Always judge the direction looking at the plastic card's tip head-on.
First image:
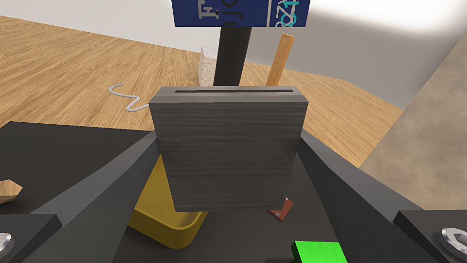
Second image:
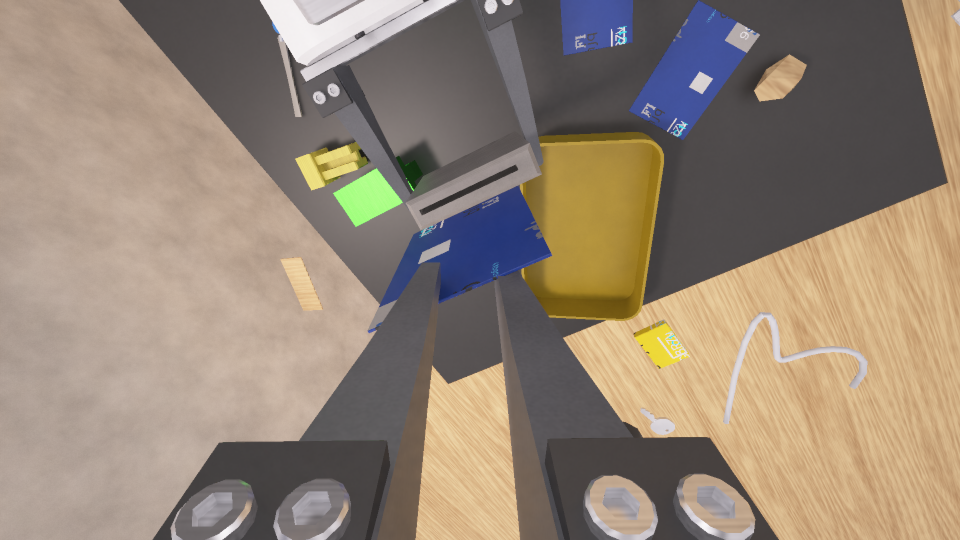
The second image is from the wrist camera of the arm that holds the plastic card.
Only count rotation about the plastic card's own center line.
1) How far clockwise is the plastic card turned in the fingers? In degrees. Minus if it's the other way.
26

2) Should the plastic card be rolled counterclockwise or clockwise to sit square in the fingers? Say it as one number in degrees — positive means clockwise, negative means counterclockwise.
-26

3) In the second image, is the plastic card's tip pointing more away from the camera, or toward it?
away
